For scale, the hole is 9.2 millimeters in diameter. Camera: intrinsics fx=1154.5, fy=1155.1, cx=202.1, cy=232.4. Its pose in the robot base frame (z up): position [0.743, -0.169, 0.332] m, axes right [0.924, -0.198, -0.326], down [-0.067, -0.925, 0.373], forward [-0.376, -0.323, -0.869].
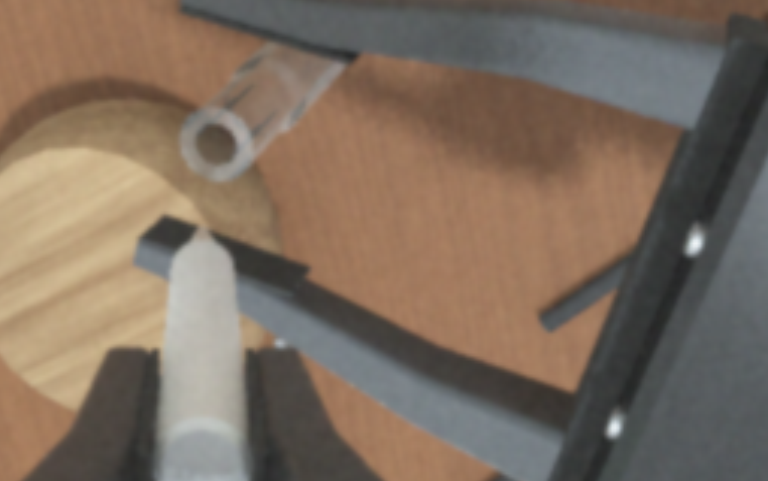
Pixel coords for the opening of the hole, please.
x=216, y=144
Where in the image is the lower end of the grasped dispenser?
x=202, y=229
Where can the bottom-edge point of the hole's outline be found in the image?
x=216, y=165
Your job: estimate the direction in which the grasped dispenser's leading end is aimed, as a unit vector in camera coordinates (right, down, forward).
[0.00, -0.23, 0.97]
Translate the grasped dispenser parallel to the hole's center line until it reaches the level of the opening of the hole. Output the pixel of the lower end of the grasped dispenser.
x=229, y=199
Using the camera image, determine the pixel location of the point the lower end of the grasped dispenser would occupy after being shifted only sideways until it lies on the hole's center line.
x=188, y=171
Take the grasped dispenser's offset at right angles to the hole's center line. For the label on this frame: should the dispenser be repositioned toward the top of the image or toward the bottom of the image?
Top
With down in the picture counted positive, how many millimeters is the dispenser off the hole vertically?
11.6 mm
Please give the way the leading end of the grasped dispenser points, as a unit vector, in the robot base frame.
[-0.35, -0.10, -0.93]
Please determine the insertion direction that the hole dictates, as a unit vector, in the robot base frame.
[0.00, 0.00, -1.00]
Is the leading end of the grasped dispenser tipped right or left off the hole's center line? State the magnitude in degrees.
19° left
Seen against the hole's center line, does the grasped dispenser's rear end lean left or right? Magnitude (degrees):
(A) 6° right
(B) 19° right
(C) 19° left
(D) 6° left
B
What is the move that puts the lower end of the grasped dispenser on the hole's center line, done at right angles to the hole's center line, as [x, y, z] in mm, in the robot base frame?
[-0.4, 12.0, 0.0]
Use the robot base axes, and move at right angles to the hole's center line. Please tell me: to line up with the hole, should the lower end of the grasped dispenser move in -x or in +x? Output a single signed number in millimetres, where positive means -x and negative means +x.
+0.4
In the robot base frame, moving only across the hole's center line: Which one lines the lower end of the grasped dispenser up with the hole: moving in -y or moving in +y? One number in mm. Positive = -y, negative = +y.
-12.0
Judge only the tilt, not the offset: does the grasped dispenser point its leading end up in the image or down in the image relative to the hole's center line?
Down
